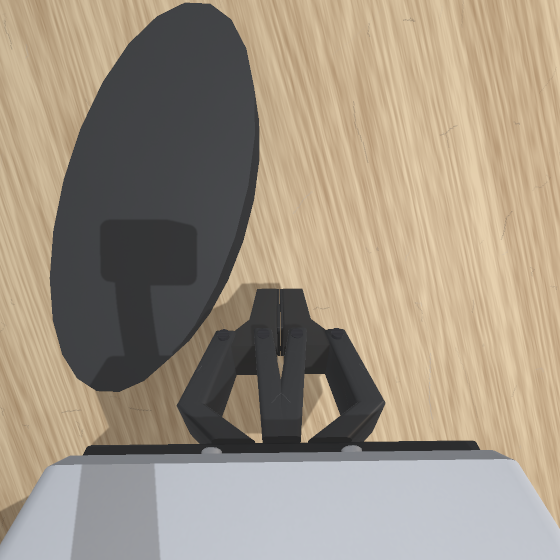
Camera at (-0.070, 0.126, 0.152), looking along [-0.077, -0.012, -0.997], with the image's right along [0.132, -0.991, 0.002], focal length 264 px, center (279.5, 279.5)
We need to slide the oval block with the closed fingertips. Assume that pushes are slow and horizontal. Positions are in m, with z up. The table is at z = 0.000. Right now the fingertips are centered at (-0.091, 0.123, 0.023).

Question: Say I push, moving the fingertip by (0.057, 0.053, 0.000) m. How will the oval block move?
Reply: It slides, and turns counterclockwise by about 20° (seen from above).
